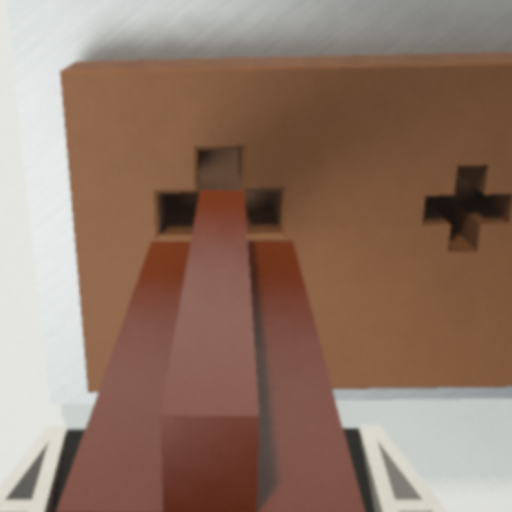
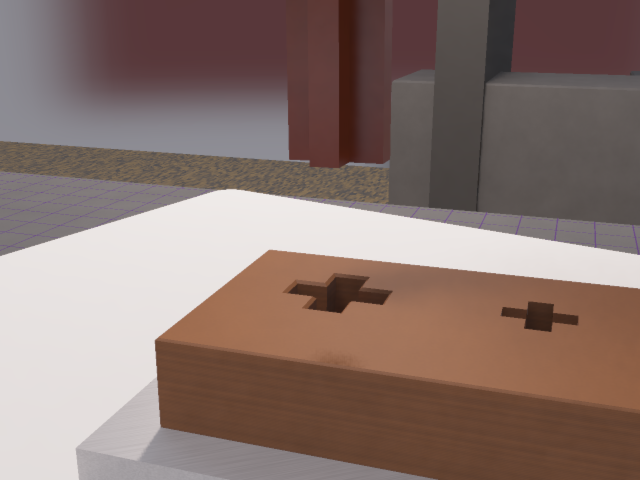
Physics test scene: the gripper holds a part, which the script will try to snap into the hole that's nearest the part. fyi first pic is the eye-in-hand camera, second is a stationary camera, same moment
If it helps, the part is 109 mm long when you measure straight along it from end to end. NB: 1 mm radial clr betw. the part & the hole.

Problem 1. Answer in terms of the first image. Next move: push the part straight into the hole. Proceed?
Yes. It's lined up and straight, so guide it straight in.
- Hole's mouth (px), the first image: (220, 214)
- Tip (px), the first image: (221, 262)
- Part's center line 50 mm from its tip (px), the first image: (218, 344)
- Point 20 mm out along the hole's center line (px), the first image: (220, 234)
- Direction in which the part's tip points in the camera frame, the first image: [0.04, -0.43, 0.90]
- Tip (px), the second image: (339, 159)
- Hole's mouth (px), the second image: (337, 291)
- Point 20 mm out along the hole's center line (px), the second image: (338, 232)
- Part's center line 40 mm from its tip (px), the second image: (339, 24)
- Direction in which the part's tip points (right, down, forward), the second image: [0.01, 0.97, 0.26]
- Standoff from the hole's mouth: 43 mm
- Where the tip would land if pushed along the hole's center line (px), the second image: (338, 291)
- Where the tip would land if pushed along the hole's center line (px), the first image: (220, 212)
